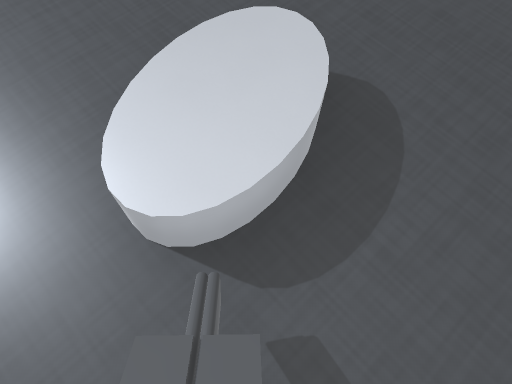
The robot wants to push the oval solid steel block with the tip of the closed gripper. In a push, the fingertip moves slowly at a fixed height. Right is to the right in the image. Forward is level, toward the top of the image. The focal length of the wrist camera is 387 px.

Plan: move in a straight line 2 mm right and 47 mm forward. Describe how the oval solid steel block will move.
It slides along with almost no turn.

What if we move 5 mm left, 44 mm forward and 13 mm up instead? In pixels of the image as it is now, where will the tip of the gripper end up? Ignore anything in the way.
(198, 143)

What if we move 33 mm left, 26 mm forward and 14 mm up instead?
(101, 191)

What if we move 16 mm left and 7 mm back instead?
(152, 312)
